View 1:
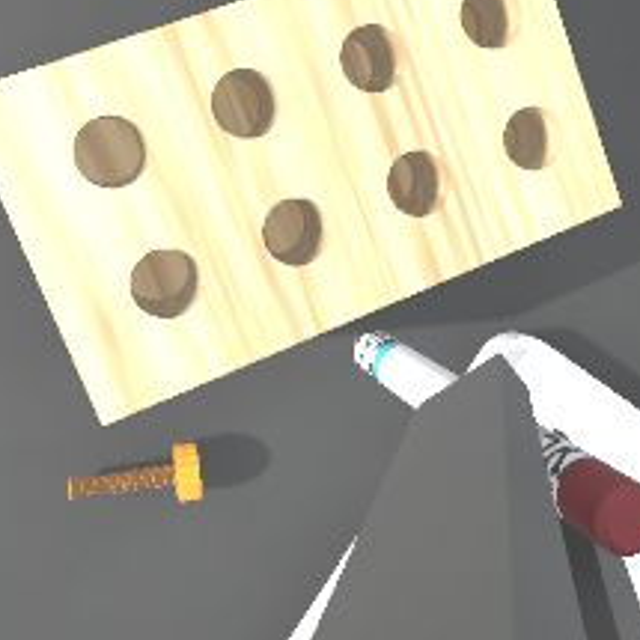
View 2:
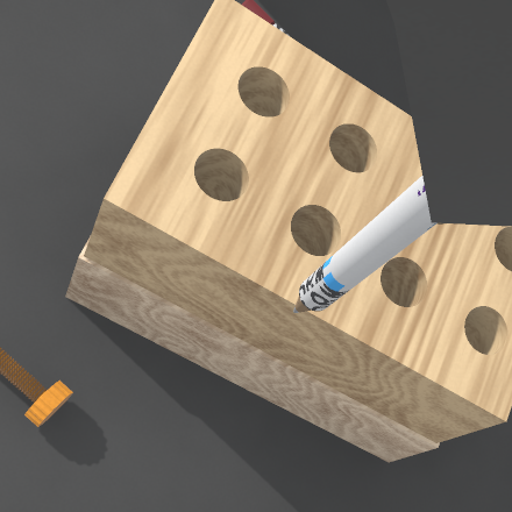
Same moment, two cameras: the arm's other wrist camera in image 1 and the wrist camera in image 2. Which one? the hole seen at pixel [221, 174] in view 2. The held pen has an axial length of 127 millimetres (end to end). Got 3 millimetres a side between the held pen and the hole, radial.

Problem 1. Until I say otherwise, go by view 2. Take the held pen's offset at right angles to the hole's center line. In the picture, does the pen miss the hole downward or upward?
It misses downward in the picture.
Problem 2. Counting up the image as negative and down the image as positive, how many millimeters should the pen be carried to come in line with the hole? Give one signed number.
-35 mm
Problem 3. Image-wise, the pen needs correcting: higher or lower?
Higher
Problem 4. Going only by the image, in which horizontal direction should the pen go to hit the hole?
Leftward
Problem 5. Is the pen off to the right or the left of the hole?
It's off to the right.
